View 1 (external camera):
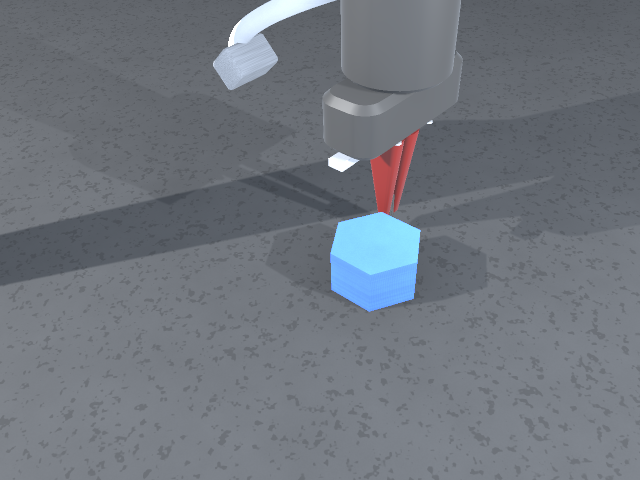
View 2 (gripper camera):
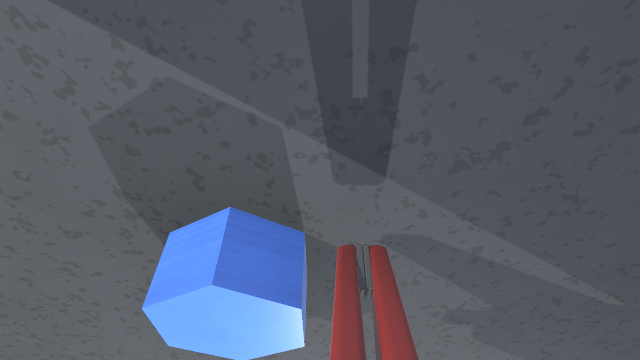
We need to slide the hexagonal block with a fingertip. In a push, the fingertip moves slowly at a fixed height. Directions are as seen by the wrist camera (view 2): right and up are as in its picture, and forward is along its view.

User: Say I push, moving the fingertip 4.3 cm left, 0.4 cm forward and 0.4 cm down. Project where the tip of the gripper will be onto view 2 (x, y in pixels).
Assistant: (243, 256)

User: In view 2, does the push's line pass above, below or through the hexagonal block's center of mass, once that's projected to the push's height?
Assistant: Above it

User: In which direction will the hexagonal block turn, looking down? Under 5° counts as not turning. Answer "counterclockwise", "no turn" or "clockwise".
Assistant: counterclockwise
